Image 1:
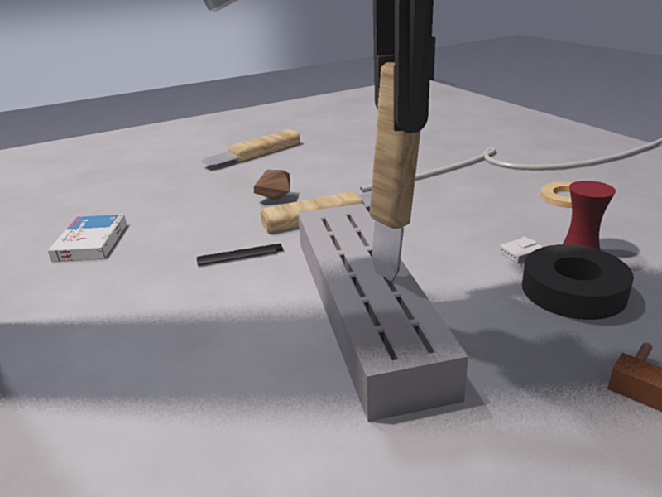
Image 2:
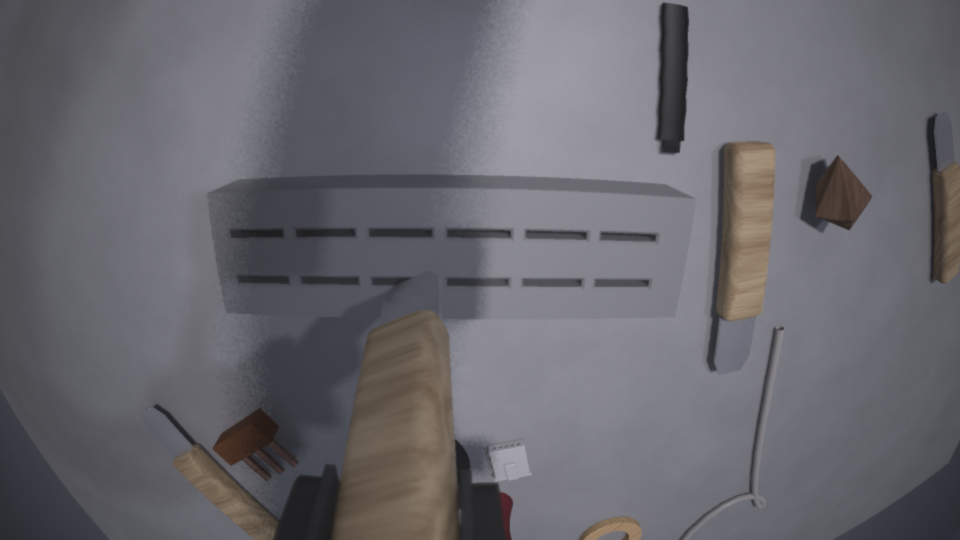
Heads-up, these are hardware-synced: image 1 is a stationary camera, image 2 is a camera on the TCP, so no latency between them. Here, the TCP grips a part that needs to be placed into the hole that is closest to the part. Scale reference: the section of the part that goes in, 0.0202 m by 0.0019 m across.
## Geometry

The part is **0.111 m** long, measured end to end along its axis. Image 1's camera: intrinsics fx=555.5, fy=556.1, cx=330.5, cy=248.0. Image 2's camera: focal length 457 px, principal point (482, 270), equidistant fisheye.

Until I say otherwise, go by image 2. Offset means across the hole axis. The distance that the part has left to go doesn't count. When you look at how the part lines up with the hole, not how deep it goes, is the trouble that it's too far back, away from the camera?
No

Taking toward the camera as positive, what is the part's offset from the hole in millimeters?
2.6 mm

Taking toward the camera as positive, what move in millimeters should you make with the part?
-2.6 mm

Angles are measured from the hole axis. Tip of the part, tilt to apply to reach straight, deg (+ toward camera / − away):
-5°

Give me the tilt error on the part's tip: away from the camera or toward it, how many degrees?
Toward the camera, 5°

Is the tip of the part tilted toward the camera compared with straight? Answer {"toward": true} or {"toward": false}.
{"toward": true}

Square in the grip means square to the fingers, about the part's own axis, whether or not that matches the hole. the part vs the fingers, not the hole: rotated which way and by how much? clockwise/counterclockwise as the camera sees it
counterclockwise, 25°

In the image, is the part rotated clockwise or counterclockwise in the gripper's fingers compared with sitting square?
counterclockwise

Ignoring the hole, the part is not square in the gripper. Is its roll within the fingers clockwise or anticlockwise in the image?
Anticlockwise

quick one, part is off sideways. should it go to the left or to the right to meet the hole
to the left

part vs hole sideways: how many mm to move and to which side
3.4 mm, left

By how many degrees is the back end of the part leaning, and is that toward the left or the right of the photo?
4°, toward the right.

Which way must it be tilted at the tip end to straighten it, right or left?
right

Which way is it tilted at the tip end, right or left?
left

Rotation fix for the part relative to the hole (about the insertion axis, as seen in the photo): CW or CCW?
CW

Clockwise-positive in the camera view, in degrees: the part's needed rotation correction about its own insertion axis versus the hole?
25°
